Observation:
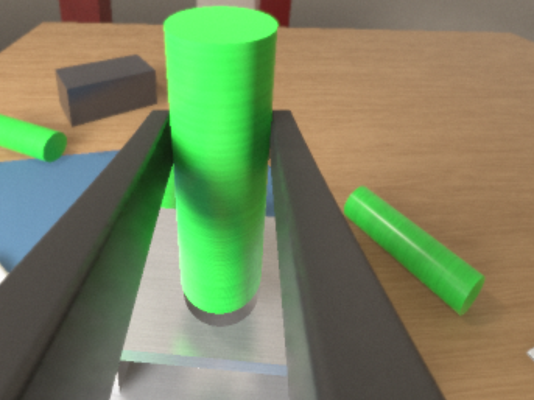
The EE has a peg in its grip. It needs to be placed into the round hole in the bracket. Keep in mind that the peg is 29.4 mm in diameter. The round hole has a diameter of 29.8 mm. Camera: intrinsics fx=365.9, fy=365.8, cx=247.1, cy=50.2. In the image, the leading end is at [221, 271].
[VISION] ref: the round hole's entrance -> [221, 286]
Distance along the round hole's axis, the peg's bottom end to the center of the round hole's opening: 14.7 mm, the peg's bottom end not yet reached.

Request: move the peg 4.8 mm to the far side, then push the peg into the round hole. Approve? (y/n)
No. Swing the peg's tail end 2 degrees to the far side, pivoting on its leading end. Then make that move, and push it straight in.
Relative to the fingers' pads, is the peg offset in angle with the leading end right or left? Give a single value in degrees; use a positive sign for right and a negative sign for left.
-2
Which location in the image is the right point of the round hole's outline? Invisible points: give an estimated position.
[259, 287]
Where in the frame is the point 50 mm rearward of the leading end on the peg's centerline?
[221, 162]
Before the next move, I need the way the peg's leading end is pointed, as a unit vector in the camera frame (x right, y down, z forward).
[-0.03, 0.92, 0.40]
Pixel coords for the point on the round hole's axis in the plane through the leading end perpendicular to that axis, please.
[223, 259]
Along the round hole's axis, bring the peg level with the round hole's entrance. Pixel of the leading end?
[220, 298]
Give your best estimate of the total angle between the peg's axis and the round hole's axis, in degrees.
3 degrees
